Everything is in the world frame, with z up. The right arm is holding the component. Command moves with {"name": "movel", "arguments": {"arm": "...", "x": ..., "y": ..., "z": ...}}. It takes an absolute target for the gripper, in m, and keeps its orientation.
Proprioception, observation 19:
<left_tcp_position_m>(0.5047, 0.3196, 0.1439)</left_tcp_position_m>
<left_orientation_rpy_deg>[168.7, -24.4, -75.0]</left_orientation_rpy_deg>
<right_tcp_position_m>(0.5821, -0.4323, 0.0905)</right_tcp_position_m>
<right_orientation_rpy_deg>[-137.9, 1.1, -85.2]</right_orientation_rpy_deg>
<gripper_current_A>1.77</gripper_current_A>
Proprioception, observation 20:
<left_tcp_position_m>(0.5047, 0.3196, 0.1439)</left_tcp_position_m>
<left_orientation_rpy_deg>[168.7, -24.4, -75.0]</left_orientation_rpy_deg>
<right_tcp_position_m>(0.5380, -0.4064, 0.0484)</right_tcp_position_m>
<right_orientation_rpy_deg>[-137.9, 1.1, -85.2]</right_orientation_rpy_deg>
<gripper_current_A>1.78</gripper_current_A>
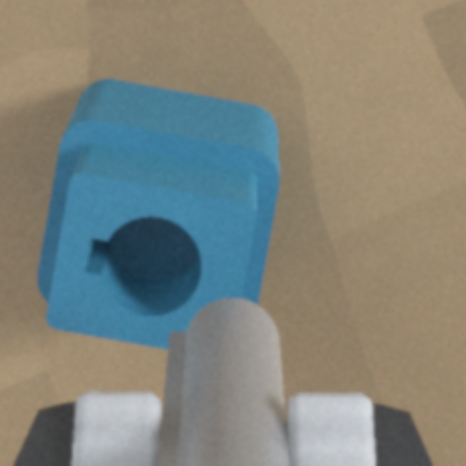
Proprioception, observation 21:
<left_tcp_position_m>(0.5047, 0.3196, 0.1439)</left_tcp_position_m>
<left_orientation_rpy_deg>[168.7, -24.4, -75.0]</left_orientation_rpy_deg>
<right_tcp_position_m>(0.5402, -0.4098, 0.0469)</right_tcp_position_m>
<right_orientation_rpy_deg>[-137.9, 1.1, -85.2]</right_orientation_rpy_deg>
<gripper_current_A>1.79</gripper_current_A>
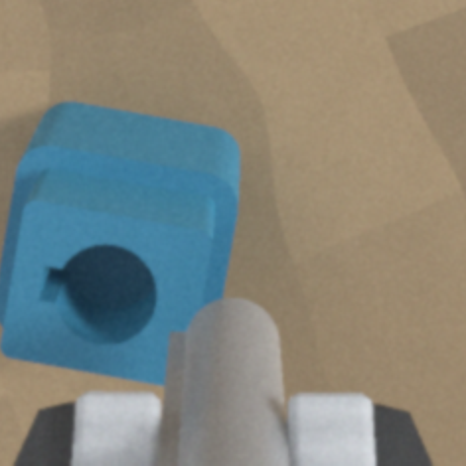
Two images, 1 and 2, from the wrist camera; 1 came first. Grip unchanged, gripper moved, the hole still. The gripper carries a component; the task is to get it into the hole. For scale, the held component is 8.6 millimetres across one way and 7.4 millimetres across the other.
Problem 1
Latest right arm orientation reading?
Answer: [-137.9, 1.1, -85.2]

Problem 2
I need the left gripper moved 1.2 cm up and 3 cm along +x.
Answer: {"name": "movel", "arguments": {"arm": "left", "x": 0.5347, "y": 0.3196, "z": 0.1559}}

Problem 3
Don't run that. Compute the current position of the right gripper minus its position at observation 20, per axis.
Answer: (0.0022, -0.0034, -0.0015)
